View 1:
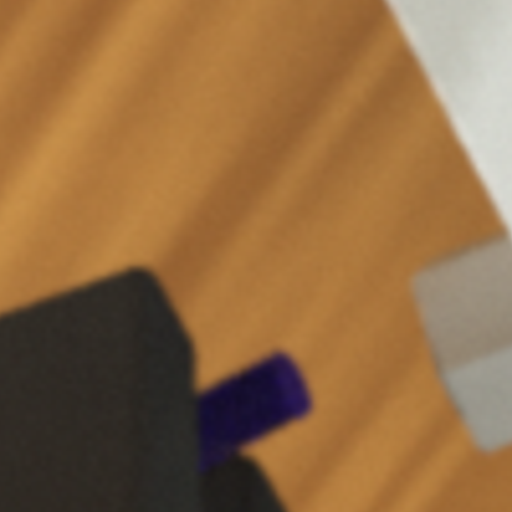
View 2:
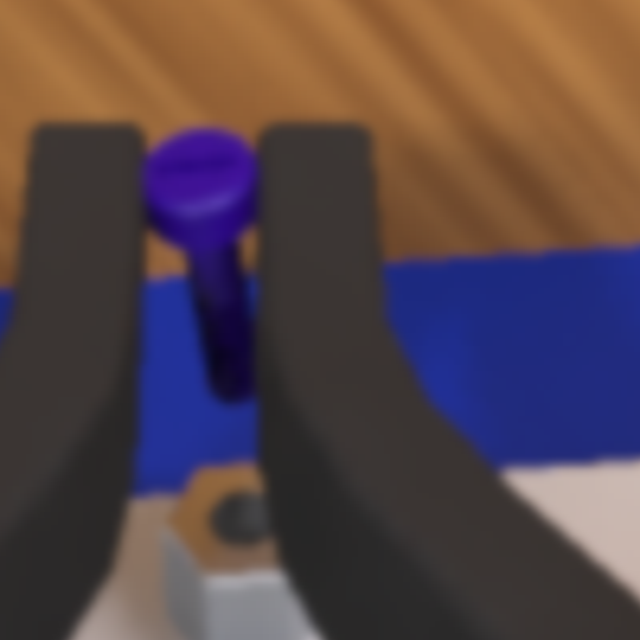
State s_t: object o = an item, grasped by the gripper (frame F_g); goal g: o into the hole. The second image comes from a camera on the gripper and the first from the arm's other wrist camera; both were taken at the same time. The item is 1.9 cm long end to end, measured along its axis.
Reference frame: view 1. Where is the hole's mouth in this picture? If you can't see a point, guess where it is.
(450, 356)

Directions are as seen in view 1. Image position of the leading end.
(295, 381)

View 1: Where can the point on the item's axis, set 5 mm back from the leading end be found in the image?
(217, 420)

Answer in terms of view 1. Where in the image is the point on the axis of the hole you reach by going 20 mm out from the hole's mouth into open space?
(115, 486)

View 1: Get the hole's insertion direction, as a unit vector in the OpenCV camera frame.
[0.90, -0.41, -0.17]

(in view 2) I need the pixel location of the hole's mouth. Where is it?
(243, 518)

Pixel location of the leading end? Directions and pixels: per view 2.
(236, 384)

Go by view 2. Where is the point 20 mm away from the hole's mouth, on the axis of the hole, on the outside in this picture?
(235, 291)

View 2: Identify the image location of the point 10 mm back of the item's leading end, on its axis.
(216, 271)

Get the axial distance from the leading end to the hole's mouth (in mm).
9 mm

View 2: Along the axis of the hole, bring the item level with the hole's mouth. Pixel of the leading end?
(240, 483)

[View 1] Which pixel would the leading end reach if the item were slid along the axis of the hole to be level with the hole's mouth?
(445, 322)

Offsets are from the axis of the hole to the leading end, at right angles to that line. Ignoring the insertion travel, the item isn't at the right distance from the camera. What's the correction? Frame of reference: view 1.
Bring it closer to the camera.

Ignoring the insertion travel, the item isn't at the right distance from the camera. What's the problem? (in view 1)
It's too far from the camera.

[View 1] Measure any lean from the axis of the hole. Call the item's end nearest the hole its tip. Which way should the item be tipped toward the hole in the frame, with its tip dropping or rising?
dropping

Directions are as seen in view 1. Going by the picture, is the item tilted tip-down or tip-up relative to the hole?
tip-up

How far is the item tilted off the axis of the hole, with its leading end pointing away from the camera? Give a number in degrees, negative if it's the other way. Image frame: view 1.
-4

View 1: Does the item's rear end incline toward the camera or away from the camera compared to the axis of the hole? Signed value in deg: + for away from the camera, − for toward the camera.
4
